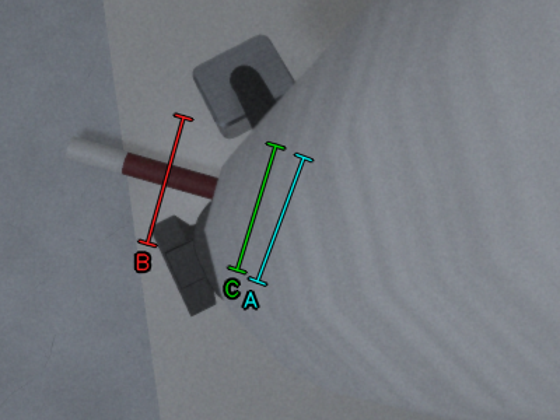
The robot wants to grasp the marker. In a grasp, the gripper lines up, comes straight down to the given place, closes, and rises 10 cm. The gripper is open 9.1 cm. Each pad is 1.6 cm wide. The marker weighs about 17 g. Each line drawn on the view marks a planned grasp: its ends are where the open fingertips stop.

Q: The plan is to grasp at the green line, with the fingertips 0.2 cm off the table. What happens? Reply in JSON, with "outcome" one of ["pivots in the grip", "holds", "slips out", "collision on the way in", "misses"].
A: {"outcome": "holds"}
